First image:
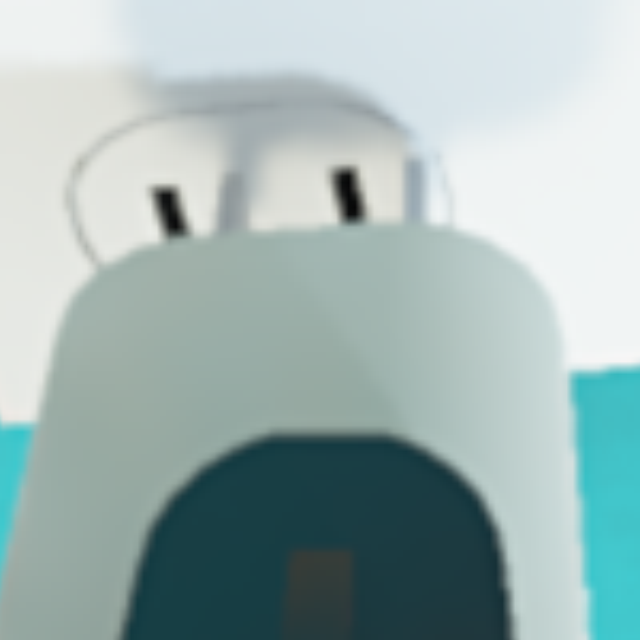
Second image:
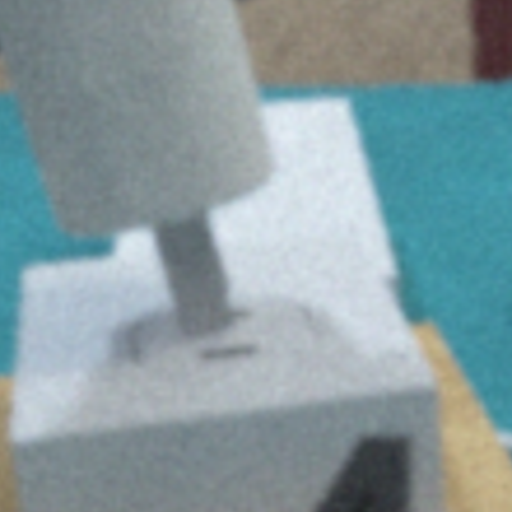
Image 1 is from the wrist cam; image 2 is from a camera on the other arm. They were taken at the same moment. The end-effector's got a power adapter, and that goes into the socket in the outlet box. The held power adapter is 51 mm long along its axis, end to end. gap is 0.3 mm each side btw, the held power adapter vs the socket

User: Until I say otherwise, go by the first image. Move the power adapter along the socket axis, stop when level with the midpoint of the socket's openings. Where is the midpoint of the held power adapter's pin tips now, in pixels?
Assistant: x=328, y=189
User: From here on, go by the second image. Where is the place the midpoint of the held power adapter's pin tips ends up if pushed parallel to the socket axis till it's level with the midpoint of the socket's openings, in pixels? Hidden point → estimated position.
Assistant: x=209, y=321
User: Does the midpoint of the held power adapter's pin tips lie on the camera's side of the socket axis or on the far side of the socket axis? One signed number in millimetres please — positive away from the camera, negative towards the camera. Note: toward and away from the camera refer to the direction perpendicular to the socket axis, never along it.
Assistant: 5
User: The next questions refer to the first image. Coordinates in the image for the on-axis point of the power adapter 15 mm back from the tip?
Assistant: x=316, y=358
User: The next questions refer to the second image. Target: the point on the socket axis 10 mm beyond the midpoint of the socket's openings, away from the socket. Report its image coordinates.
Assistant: x=216, y=255
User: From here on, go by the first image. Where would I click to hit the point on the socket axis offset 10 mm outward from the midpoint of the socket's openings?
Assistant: x=252, y=330
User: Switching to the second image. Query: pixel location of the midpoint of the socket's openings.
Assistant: x=224, y=333
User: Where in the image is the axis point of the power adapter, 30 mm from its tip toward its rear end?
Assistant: x=138, y=82
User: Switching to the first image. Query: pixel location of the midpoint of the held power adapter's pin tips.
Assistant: x=328, y=198
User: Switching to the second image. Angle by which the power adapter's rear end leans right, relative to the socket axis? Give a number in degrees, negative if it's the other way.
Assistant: -10
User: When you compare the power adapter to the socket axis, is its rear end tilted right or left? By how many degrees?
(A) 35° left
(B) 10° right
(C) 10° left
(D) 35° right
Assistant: C
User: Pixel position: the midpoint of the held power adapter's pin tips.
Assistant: x=208, y=315
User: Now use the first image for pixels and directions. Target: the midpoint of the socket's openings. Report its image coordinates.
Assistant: x=260, y=209
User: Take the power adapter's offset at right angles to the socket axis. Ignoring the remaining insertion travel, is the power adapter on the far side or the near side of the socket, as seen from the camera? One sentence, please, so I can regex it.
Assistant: It is on the near side.
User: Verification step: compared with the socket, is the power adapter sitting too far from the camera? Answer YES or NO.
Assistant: NO
